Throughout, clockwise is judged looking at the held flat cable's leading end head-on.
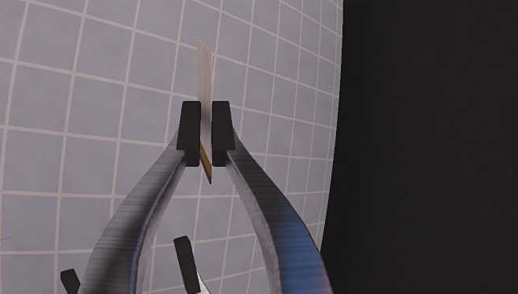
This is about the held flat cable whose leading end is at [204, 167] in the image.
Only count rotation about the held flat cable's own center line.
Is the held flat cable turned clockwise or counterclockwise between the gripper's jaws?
Clockwise
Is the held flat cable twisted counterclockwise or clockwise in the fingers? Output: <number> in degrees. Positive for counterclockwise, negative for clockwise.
-12.8
